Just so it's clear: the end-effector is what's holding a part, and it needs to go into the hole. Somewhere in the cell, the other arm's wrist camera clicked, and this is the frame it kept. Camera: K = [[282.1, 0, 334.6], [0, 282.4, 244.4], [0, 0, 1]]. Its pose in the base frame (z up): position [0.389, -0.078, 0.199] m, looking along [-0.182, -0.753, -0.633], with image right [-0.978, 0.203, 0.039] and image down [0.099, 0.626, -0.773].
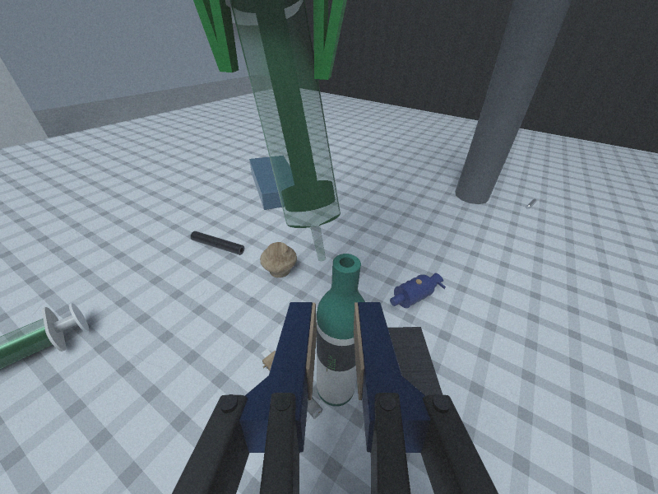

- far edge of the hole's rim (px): [346, 257]
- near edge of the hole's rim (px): [346, 267]
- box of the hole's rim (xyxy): [339, 257, 354, 267]
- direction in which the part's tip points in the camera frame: [0.17, 0.90, 0.40]
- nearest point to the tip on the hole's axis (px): [348, 247]
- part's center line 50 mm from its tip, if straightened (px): [324, 126]
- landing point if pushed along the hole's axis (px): [321, 274]

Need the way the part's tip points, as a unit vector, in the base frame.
[-0.15, 0.30, -0.94]

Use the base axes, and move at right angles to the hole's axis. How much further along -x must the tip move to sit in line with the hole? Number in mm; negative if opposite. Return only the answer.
11.8

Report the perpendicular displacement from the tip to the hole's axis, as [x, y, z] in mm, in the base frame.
[-11.8, -5.3, 0.0]

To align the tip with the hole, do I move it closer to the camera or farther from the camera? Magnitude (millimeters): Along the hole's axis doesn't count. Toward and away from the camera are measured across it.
farther, 8.0 mm

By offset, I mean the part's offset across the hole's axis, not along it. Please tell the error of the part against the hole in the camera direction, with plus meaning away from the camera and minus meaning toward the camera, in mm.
-8.0 mm

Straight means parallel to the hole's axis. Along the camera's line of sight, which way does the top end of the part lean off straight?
Away from the camera

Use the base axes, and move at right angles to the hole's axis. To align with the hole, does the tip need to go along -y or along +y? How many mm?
-y, 5.3 mm

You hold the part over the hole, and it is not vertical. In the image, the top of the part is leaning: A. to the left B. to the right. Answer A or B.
A

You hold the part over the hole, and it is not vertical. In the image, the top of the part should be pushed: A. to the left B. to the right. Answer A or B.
B
